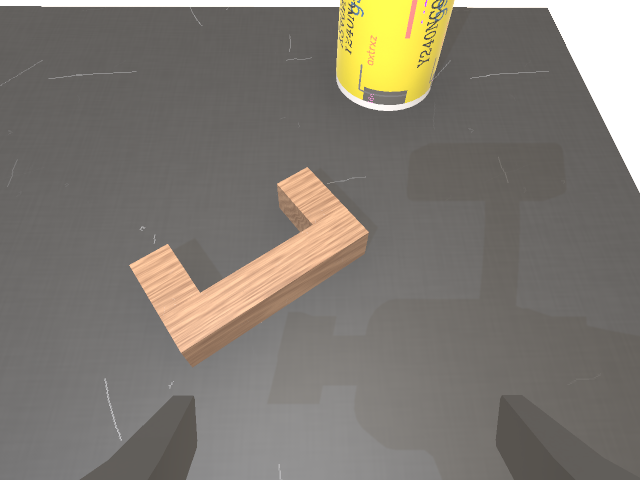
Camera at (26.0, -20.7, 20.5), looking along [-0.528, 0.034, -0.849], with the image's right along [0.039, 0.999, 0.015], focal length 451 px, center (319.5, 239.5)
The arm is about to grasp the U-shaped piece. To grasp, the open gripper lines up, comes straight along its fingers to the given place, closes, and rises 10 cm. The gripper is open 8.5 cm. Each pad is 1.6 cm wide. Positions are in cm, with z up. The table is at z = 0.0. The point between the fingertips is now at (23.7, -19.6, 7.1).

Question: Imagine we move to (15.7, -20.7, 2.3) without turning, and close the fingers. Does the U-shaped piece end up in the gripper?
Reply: No

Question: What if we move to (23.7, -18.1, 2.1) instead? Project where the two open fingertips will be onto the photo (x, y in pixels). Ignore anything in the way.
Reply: (266, 443) and (492, 442)

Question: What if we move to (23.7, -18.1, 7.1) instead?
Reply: (250, 417) and (550, 417)

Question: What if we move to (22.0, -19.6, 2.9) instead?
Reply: (224, 393) and (448, 393)

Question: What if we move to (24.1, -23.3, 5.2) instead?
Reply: (88, 450) and (363, 449)
